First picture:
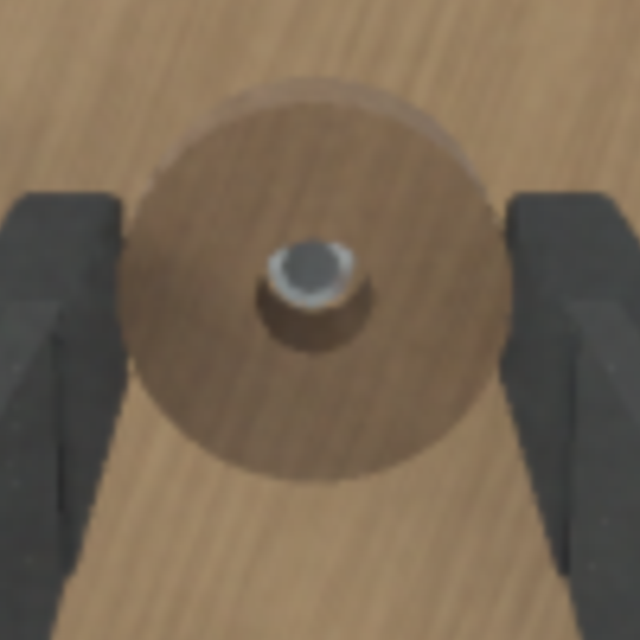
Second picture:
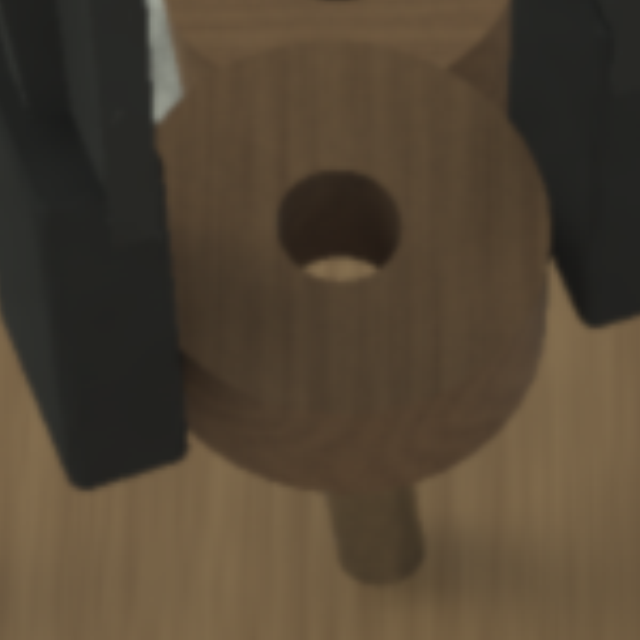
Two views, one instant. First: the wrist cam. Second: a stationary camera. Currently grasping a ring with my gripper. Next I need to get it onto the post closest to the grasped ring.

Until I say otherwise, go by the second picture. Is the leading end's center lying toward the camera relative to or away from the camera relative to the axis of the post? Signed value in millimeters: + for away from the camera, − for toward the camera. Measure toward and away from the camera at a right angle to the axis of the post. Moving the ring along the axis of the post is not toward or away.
0.9

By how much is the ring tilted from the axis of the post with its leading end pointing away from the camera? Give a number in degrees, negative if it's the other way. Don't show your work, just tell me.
10.4

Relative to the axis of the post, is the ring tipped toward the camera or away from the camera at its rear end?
toward

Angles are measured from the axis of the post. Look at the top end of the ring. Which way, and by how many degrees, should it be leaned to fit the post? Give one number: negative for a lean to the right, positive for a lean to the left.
+4.1°

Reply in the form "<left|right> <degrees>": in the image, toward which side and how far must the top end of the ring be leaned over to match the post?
left 4.1

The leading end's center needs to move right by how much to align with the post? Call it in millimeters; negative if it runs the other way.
-0.2

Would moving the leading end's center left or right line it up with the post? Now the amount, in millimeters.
left, 0.2 mm

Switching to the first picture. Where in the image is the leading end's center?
(314, 257)

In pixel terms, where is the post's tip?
(310, 265)

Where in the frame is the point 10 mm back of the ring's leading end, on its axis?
(314, 291)

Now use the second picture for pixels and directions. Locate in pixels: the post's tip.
(345, 347)

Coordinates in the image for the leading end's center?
(341, 312)

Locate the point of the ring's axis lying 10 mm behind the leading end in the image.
(339, 239)

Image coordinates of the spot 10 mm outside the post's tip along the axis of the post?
(328, 256)

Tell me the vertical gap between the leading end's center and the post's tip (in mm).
2.8 mm

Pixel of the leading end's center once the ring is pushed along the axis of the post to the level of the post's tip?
(346, 337)

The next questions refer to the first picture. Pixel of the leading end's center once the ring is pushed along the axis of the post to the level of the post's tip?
(315, 255)

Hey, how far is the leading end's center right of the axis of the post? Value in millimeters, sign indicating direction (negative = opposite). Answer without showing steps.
0.4

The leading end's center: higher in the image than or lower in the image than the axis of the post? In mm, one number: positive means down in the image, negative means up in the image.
-0.8

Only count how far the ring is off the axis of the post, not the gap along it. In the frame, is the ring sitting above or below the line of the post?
Above

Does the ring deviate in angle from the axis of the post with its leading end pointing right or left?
left
